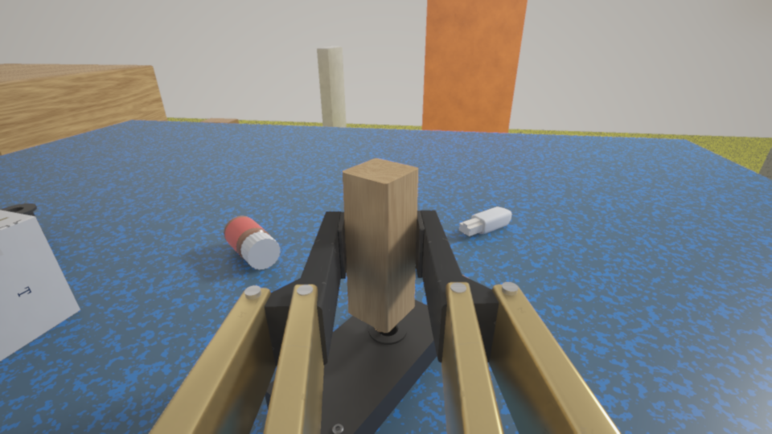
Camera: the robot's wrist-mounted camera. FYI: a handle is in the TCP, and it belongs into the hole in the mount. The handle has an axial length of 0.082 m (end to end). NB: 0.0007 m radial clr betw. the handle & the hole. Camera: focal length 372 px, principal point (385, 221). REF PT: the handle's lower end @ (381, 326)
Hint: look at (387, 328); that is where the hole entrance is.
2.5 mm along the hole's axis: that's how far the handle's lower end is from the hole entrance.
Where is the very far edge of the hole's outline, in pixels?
(387, 322)
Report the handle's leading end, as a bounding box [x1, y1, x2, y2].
[374, 321, 389, 332]
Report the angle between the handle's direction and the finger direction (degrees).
90°
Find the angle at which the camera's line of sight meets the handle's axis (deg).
47°
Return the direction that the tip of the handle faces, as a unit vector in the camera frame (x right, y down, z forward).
[0.00, 0.89, 0.46]
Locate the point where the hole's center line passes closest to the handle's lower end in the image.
(387, 324)
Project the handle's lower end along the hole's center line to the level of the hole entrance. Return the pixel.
(381, 330)
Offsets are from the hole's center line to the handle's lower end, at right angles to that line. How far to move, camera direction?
1.3 mm away from the camera.
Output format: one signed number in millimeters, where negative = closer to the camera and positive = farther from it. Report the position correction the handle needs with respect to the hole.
1.3
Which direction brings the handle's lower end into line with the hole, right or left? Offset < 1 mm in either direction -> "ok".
right
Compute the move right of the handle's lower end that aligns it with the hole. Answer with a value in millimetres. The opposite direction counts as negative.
+3.0
